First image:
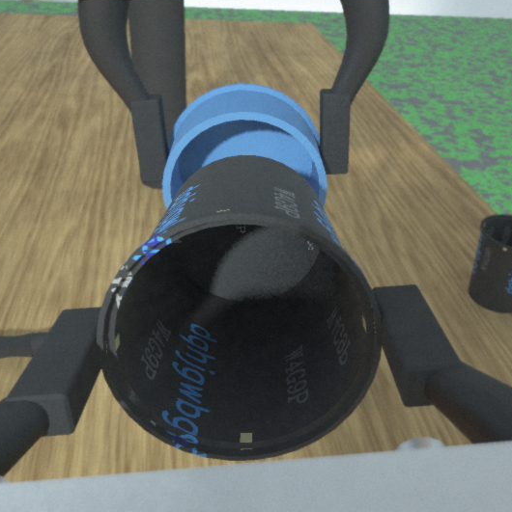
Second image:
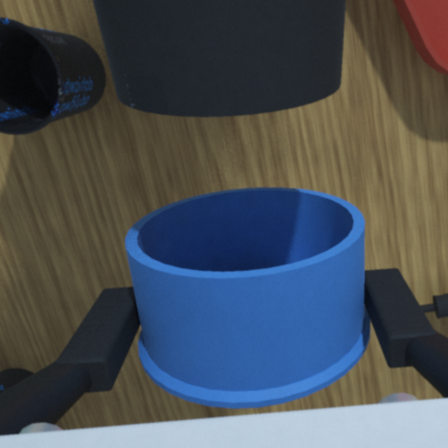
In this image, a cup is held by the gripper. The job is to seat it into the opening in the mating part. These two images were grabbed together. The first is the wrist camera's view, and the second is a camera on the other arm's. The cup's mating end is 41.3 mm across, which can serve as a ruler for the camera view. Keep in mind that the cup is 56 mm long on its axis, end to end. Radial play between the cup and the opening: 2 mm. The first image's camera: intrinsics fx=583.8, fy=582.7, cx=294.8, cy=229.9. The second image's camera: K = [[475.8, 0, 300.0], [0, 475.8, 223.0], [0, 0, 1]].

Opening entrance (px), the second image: (247, 222)
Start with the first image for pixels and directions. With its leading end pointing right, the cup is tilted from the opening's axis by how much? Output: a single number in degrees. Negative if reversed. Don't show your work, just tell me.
+1
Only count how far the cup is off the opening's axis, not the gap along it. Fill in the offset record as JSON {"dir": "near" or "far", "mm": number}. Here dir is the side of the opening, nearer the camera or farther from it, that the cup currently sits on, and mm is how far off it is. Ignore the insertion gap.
{"dir": "near", "mm": 1.4}
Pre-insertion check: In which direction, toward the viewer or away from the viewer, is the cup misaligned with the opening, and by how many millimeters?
Toward the viewer, 1.4 mm
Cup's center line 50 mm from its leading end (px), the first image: (242, 329)
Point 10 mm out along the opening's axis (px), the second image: (243, 177)
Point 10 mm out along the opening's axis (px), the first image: (245, 205)
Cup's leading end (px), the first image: (247, 232)
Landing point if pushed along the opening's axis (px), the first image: (247, 187)
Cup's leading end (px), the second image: (231, 84)
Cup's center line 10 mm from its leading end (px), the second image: (226, 27)
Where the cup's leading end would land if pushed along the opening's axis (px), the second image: (244, 225)
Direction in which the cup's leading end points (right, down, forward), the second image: [0.02, 0.87, 0.50]
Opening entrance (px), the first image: (245, 191)
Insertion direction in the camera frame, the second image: [0.04, 0.93, 0.37]
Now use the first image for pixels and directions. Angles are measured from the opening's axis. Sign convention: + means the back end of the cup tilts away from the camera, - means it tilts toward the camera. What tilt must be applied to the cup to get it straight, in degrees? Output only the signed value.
+8
